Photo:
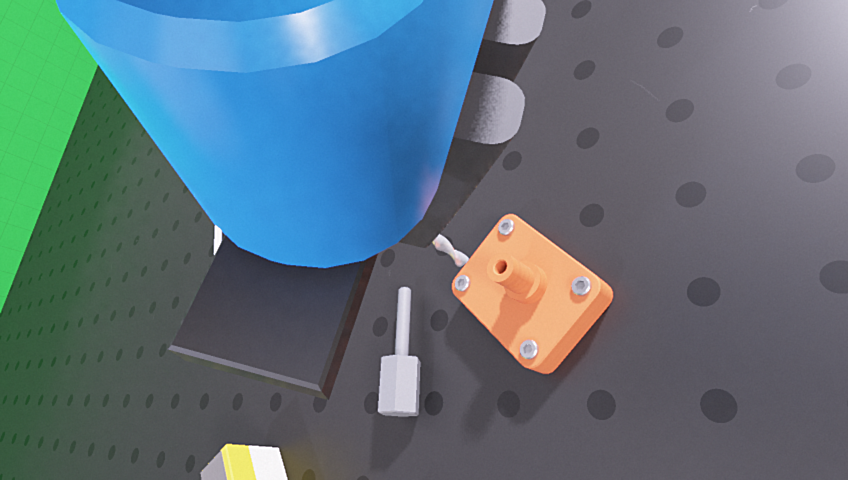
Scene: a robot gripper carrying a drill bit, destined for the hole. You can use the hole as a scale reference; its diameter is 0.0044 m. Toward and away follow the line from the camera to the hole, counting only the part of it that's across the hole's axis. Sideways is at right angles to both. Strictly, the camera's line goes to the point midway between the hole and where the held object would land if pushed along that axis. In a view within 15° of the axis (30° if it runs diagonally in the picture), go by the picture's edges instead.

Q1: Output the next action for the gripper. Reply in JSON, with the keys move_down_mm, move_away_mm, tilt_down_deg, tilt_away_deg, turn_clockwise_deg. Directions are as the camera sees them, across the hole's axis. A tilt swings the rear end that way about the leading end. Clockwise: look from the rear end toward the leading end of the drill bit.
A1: {"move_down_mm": -4.5, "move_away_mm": -3.9, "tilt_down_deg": 8, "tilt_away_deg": -7, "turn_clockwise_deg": 0}
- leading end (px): (463, 262)
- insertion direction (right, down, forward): [0.61, 0.34, 0.71]
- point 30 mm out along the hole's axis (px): (444, 233)
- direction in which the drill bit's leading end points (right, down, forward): [0.61, 0.50, 0.62]
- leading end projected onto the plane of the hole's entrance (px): (484, 274)
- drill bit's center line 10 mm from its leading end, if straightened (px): (444, 251)
